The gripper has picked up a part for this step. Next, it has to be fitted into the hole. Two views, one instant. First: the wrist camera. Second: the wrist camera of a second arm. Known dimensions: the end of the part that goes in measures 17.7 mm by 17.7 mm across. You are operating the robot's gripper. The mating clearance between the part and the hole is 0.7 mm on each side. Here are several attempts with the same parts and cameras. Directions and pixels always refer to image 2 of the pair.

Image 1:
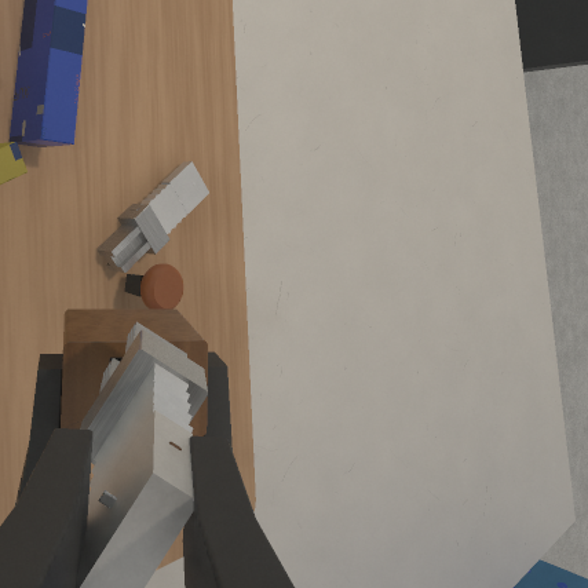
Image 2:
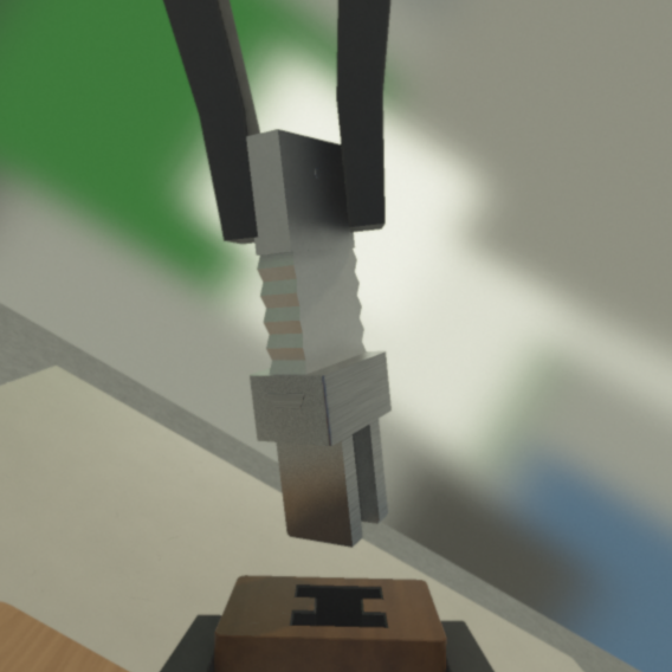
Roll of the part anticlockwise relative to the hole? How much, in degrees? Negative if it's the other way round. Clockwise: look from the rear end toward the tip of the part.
-31
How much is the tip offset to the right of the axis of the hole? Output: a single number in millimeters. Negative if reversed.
0
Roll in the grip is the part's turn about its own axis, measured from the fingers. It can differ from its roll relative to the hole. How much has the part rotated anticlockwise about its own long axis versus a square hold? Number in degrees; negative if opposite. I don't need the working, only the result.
-29
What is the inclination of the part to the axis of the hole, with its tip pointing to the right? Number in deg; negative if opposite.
7
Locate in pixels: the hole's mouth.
(338, 604)
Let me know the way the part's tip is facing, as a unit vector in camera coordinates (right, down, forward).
[0.10, 0.99, 0.10]

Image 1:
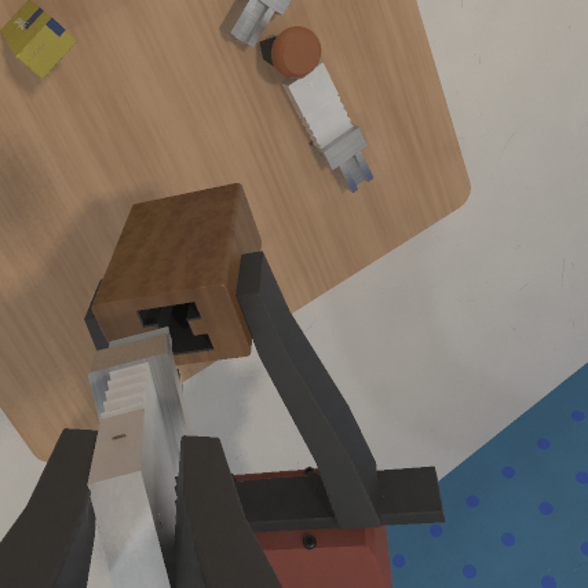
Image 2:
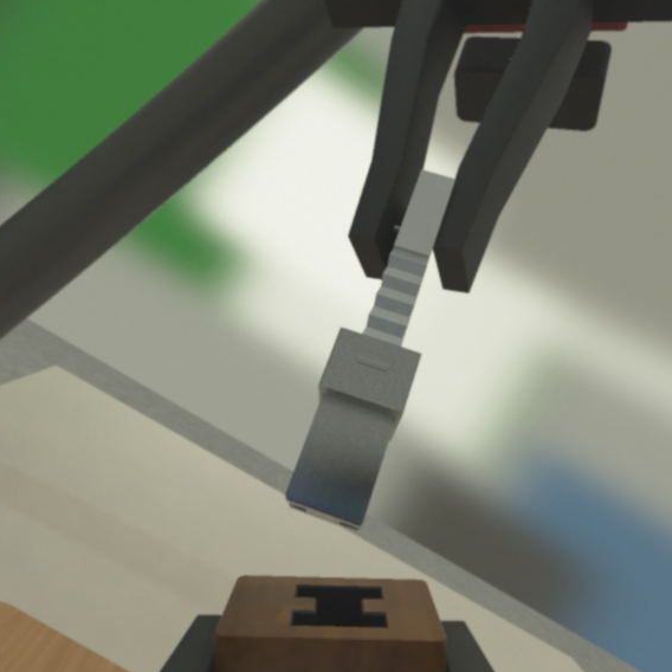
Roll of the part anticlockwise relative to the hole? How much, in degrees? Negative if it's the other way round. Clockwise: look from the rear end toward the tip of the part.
-3
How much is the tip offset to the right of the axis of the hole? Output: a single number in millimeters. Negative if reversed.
-4
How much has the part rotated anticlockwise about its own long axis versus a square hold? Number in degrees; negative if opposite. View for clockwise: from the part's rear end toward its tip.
18
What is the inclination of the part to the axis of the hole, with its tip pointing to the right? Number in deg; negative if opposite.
-18
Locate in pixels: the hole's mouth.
(338, 604)
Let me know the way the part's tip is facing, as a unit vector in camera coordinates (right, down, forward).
[-0.33, 0.87, -0.37]

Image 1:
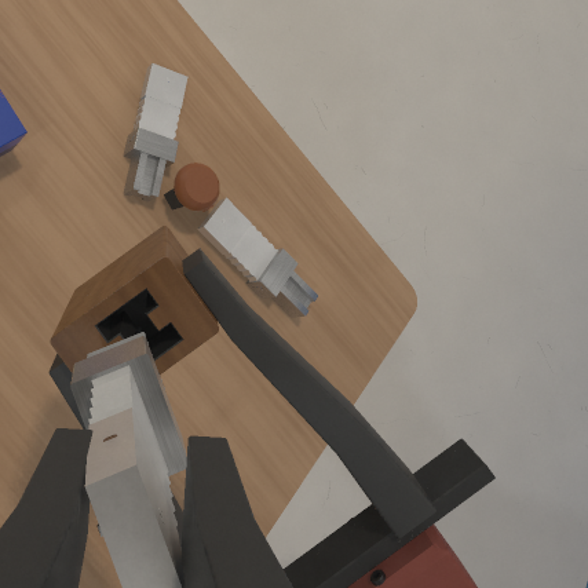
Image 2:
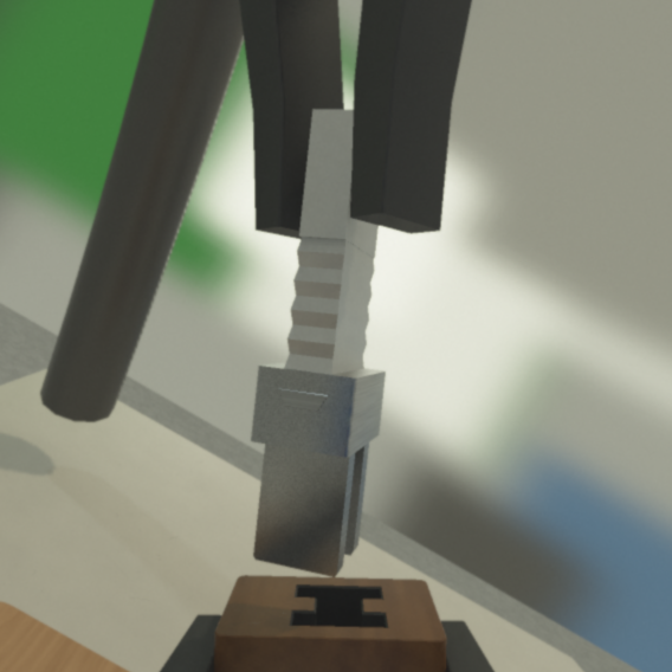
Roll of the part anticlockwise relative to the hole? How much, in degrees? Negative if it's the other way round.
-16
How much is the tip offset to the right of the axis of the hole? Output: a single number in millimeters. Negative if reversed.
-7
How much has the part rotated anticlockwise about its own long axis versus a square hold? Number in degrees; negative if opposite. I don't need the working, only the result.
24
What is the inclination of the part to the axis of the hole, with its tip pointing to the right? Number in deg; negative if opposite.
-5
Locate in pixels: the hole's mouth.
(338, 604)
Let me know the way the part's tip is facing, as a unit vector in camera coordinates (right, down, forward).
[-0.11, 0.99, 0.00]

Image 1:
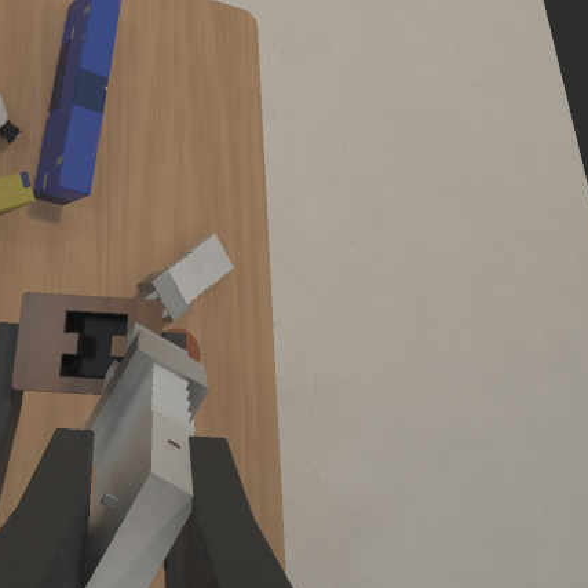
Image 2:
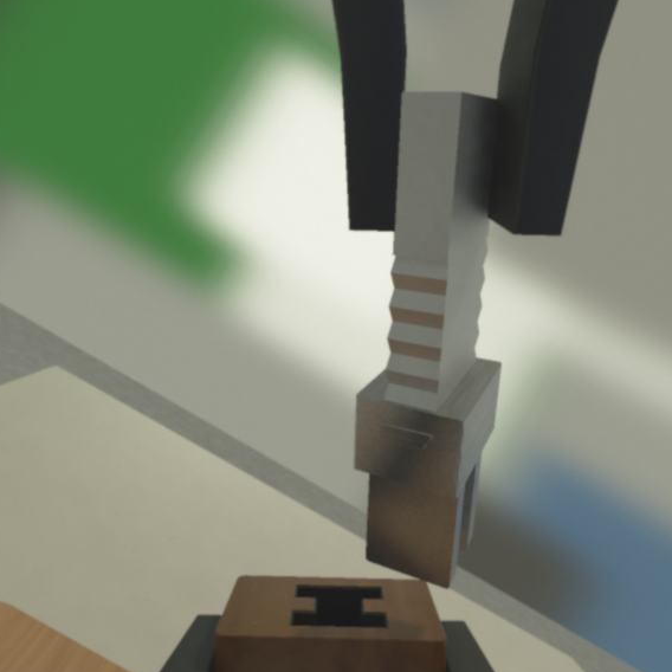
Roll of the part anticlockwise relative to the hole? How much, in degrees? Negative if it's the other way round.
-26
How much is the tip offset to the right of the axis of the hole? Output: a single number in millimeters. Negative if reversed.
17
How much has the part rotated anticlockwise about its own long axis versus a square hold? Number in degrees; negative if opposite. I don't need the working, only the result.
-26
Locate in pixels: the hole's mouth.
(338, 604)
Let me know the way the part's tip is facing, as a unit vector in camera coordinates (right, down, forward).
[-0.02, 0.95, 0.32]

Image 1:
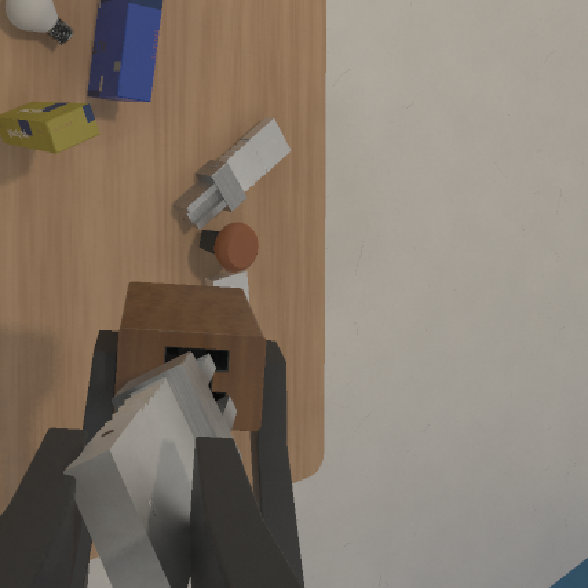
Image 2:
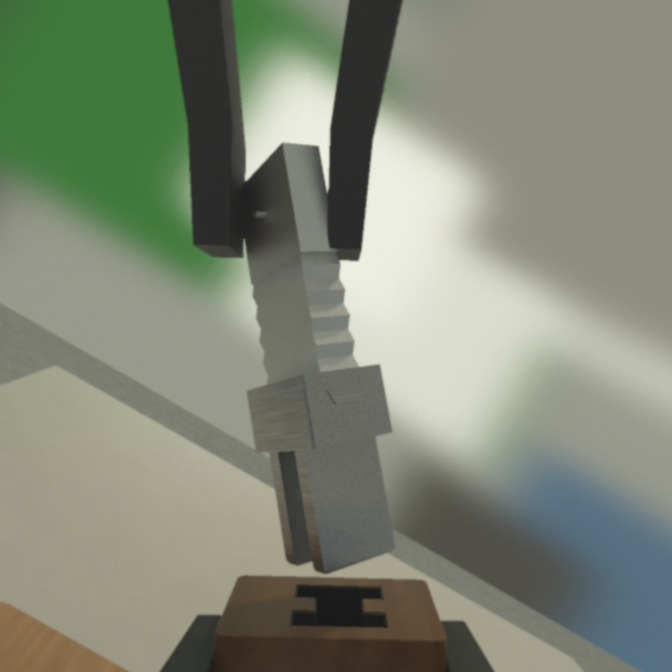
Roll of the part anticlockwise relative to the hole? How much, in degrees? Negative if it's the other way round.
31
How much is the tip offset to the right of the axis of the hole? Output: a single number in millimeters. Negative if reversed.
0
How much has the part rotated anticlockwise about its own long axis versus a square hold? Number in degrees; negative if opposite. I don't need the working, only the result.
31
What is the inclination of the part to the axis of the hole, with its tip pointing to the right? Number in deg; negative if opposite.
11
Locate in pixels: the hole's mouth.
(338, 604)
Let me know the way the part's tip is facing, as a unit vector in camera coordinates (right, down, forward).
[0.17, 0.98, -0.13]
